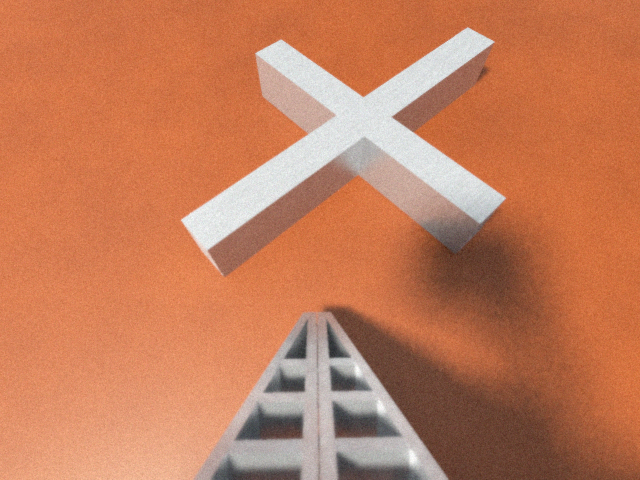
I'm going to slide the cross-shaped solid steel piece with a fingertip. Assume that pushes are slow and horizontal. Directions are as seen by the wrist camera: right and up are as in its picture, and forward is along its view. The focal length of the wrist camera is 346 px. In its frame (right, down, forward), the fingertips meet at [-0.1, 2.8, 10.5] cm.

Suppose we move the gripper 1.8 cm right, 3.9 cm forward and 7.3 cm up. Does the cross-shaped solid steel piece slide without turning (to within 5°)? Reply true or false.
true

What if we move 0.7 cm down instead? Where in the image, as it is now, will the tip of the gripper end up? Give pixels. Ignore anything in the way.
[317, 354]

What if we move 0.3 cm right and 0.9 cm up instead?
[325, 302]

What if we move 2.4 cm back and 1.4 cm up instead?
[316, 299]

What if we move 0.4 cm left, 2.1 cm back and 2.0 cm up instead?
[300, 271]
